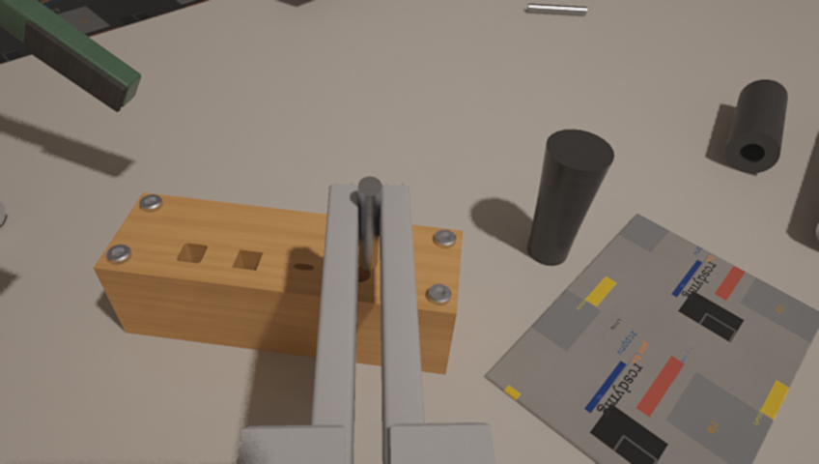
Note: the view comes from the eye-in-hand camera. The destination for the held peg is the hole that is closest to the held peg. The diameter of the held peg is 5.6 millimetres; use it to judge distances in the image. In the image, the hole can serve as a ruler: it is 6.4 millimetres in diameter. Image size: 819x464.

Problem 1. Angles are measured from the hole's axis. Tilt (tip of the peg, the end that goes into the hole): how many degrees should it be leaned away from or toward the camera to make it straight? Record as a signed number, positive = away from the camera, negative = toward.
-14°
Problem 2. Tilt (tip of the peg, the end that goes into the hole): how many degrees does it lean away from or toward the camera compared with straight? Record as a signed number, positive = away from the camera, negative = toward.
14°
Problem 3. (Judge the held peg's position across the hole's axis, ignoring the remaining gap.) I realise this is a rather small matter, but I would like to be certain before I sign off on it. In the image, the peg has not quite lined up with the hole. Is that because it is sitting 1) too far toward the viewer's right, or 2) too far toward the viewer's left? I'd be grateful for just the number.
1
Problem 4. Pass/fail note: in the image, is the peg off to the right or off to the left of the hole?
Off to the right
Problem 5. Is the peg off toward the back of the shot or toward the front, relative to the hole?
Toward the front
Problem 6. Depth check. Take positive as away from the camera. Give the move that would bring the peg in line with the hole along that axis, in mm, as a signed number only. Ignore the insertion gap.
+2
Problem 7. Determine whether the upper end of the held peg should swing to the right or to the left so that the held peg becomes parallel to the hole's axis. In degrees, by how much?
0 degrees
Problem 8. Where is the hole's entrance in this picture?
(360, 273)
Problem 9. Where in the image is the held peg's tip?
(368, 261)
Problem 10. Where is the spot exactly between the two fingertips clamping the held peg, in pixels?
(369, 206)
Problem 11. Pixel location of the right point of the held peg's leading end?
(377, 261)
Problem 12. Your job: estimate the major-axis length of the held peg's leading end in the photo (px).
19 px
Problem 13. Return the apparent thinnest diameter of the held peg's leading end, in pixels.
17 px
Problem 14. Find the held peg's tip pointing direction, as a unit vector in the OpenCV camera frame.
[-0.07, 0.51, 0.86]
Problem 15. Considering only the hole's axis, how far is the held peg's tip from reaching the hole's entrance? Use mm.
8 mm
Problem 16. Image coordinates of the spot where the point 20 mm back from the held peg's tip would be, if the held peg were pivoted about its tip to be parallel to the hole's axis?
(368, 210)
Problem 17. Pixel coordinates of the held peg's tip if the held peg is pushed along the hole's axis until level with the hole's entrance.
(368, 280)
